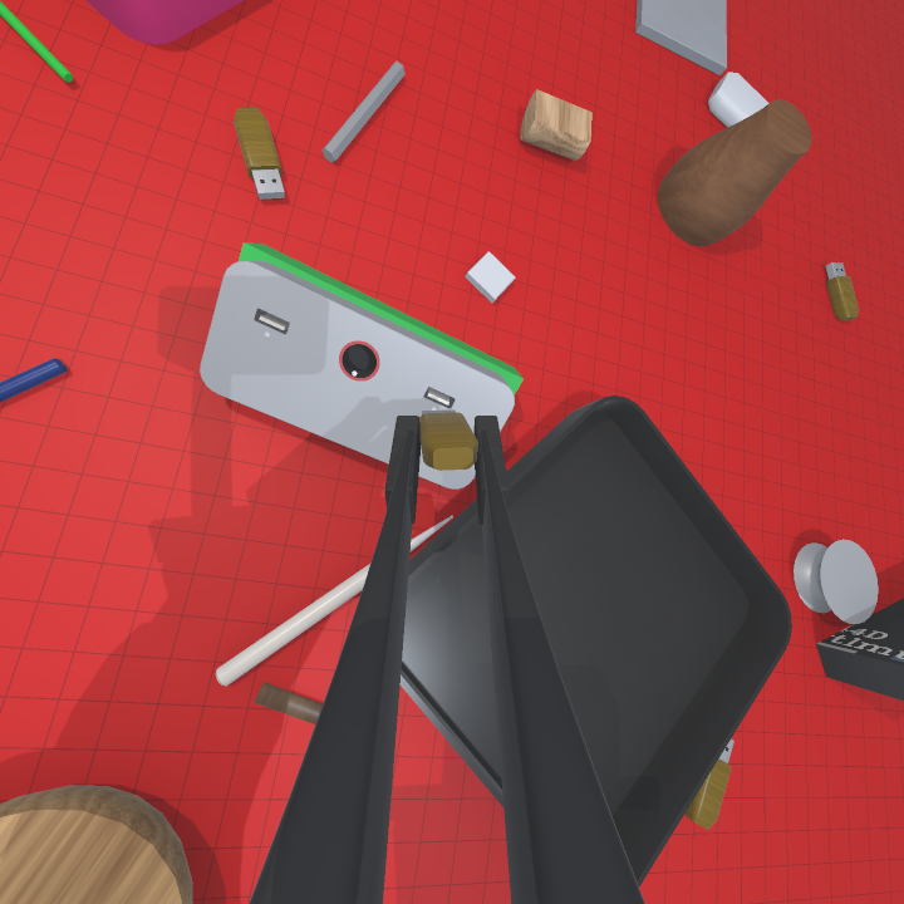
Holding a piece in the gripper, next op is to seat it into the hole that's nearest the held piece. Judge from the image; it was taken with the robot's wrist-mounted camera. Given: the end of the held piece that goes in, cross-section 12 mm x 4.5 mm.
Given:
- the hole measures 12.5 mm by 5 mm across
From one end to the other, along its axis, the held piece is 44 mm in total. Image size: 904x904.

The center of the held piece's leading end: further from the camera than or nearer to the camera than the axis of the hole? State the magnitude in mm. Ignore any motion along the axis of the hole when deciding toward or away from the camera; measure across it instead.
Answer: nearer, 0.5 mm
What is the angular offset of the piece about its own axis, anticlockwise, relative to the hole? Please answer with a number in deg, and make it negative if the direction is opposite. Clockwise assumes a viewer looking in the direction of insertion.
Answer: +26
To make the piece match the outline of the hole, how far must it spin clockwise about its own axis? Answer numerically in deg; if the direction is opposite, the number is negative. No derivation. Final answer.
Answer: +26
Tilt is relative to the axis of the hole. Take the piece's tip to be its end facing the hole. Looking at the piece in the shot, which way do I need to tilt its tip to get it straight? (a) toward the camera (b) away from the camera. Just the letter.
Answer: a
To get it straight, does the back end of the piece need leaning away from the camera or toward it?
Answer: Away from the camera
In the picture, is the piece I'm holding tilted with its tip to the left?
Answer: Yes
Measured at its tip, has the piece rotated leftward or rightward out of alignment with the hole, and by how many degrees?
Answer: Leftward, 4°
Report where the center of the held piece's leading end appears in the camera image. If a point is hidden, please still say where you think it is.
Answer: (438, 416)
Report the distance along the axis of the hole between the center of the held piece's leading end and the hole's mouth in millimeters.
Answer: 23.7 mm
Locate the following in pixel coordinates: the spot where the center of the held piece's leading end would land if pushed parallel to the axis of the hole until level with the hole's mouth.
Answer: (437, 397)
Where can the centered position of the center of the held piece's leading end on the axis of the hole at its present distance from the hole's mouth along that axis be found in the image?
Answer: (440, 417)
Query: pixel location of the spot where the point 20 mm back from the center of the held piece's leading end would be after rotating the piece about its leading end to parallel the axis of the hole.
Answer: (439, 437)
